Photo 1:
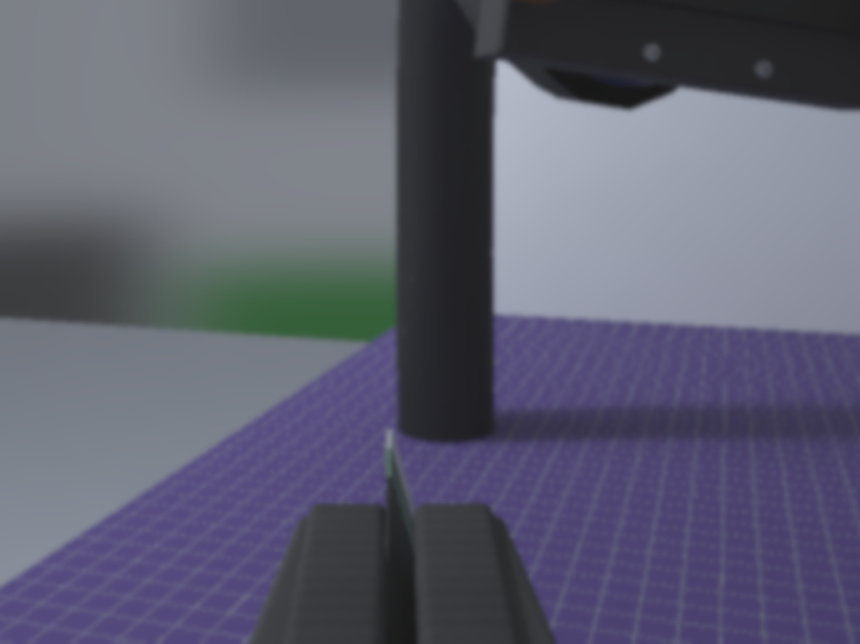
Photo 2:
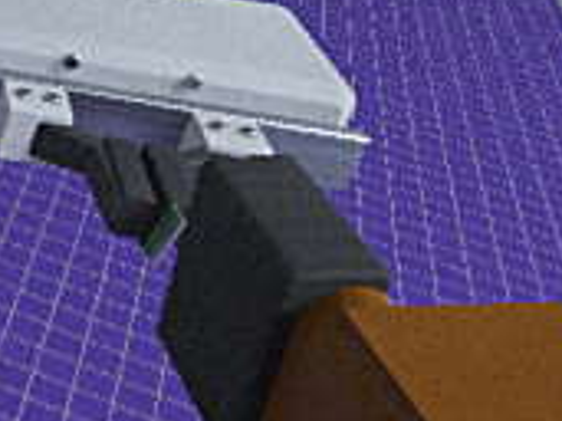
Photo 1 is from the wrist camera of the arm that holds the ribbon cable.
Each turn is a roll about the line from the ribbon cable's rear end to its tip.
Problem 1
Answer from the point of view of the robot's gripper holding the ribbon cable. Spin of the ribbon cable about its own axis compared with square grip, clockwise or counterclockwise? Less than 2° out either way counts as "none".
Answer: counterclockwise
